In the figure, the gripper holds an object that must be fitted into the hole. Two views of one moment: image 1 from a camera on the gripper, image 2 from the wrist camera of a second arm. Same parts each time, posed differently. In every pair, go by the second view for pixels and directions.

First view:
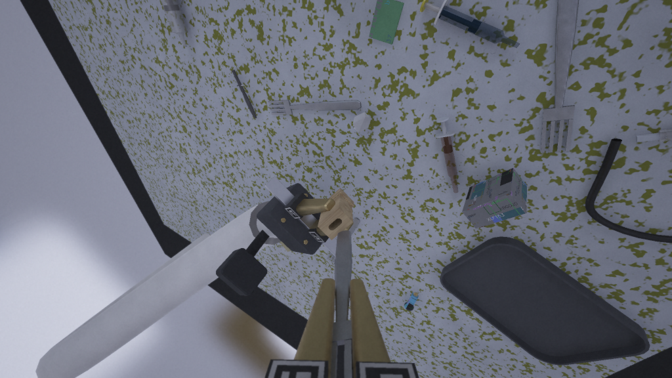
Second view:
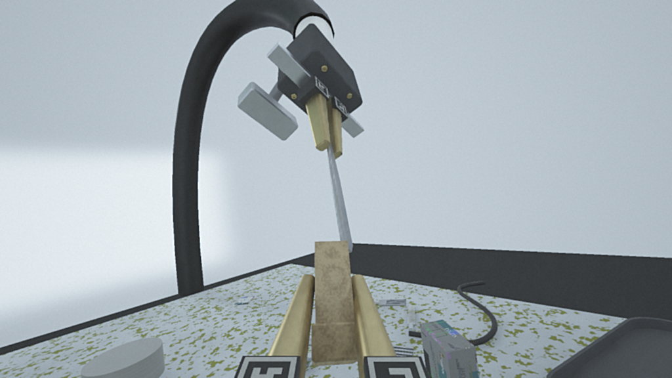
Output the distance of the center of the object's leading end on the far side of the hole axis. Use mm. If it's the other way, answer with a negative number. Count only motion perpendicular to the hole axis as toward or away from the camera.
1.8
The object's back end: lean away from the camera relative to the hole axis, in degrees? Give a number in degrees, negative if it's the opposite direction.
3.0
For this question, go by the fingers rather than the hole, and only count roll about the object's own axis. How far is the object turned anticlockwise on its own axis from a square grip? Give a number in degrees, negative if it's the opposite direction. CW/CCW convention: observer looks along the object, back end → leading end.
12.4
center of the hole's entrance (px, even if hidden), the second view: [330, 250]
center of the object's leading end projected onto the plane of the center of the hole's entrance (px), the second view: [348, 250]

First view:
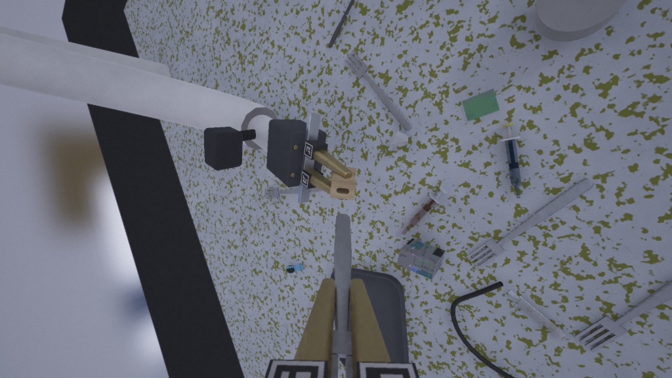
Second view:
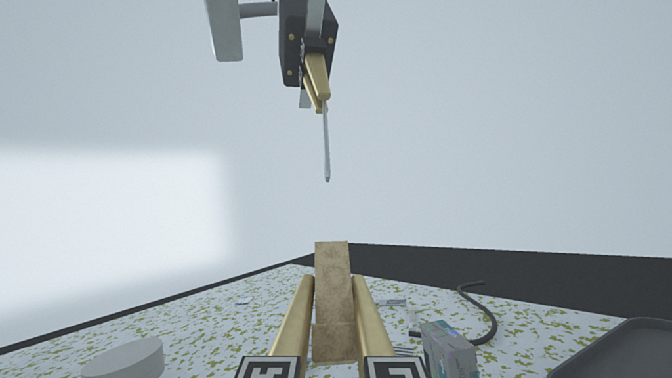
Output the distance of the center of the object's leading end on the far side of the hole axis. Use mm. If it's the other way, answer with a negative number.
0.6
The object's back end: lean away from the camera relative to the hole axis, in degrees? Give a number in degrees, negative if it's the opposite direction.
0.0
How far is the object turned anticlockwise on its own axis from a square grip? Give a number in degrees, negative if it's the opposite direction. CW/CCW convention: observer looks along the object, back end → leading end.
-7.0
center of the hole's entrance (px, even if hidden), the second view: [330, 250]
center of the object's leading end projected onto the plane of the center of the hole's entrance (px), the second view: [331, 251]

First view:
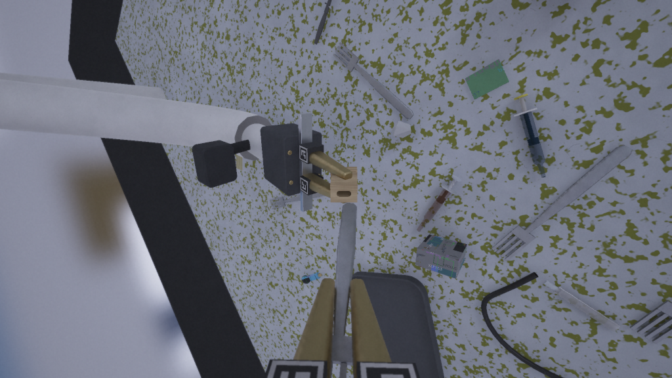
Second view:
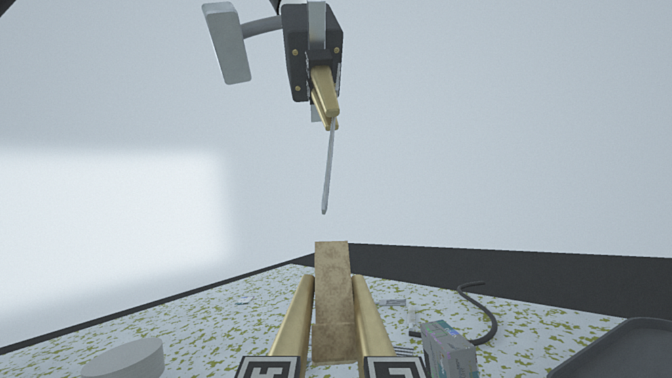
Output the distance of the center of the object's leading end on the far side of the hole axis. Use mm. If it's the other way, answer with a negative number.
4.5
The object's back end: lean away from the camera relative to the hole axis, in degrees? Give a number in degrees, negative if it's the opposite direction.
-3.3
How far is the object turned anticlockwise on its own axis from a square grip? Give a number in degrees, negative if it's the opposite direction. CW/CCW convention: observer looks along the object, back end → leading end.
0.2
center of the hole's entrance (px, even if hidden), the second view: [330, 250]
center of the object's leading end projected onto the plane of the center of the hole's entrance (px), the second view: [325, 254]
